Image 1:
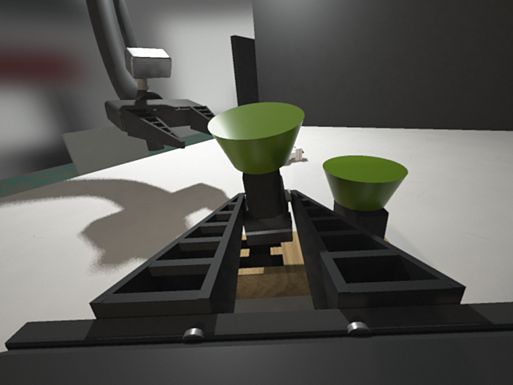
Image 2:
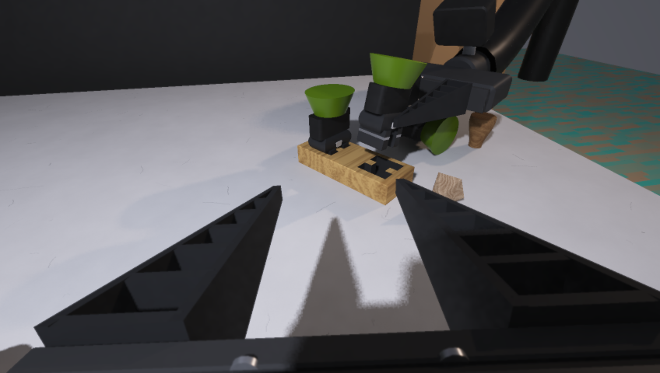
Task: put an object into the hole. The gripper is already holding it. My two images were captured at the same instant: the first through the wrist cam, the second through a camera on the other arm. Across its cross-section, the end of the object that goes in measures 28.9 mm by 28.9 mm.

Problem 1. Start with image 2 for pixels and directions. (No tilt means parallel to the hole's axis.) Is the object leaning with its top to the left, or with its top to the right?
Top to the right
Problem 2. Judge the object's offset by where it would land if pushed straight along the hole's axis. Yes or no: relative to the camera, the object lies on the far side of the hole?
Yes
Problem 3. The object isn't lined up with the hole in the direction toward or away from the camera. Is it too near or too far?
Too far
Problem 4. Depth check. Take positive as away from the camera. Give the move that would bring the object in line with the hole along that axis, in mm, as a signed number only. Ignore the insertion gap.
-6
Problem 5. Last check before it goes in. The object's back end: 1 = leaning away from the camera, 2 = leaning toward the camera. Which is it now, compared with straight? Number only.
1
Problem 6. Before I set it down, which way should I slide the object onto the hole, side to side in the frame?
Right
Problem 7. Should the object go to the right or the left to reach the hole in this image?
The right
